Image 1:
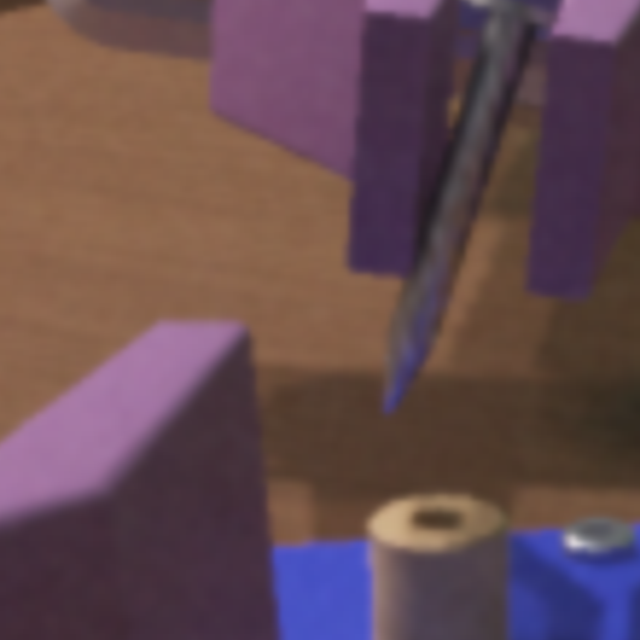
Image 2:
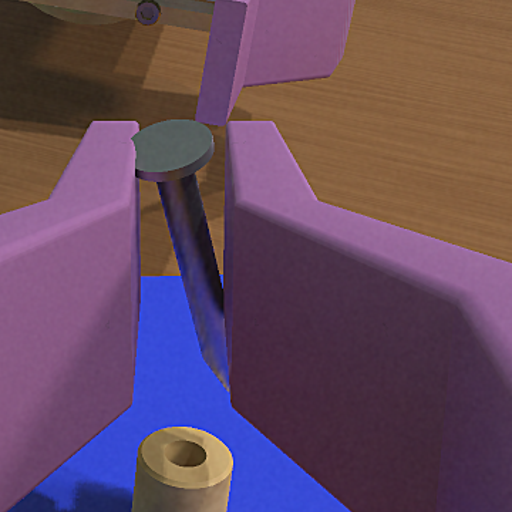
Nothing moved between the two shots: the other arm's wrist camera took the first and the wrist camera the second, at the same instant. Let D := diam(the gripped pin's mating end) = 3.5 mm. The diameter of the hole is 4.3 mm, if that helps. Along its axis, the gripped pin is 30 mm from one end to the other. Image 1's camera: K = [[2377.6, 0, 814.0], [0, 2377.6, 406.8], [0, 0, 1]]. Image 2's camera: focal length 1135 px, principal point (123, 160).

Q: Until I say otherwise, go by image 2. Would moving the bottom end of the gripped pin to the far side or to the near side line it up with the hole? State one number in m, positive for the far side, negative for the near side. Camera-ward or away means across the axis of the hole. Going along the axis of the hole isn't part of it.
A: -0.0006

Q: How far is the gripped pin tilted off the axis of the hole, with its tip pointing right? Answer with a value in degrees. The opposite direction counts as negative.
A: 15

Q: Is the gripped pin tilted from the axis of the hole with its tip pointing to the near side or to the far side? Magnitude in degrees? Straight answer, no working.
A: 14° to the far side

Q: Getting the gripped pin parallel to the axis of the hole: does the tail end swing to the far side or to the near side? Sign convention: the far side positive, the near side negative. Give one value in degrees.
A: 14
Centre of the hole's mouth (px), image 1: (439, 518)
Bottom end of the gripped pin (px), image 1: (387, 412)
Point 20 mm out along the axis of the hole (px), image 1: (437, 245)
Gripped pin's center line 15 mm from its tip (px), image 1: (453, 207)
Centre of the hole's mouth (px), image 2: (185, 453)
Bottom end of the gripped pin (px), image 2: (229, 389)
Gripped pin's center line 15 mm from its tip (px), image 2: (200, 276)
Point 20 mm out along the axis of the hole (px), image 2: (205, 280)
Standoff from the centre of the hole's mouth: 0.0079 m
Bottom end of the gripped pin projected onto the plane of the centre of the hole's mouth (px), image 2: (220, 455)
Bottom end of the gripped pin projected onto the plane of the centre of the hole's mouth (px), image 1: (389, 518)
